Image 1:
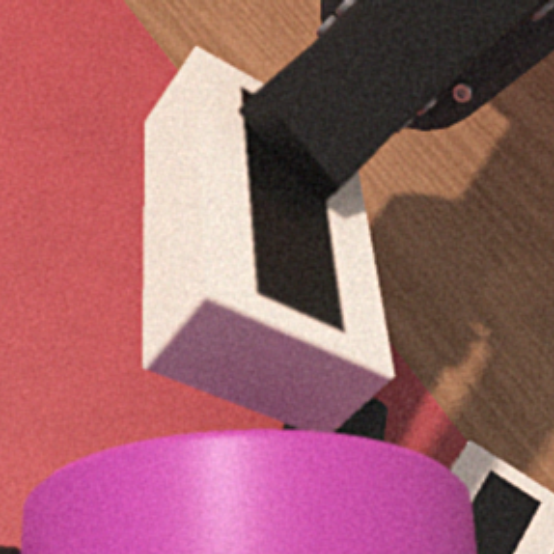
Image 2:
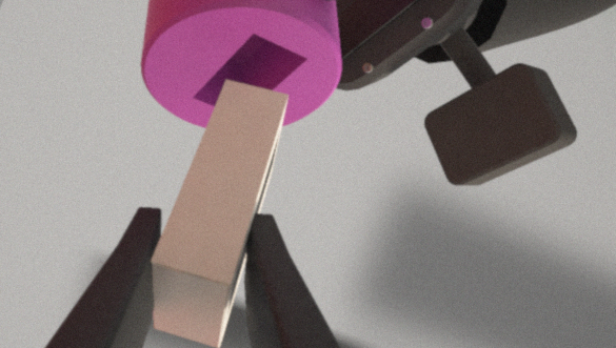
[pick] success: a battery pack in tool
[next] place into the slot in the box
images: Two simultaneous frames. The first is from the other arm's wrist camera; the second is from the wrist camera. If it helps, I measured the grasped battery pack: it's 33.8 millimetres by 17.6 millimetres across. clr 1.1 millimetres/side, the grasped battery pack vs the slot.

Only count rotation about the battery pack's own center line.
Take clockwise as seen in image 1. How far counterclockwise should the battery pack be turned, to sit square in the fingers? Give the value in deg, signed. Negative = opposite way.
-1
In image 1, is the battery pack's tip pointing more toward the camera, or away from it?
Toward
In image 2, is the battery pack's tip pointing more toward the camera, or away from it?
Away
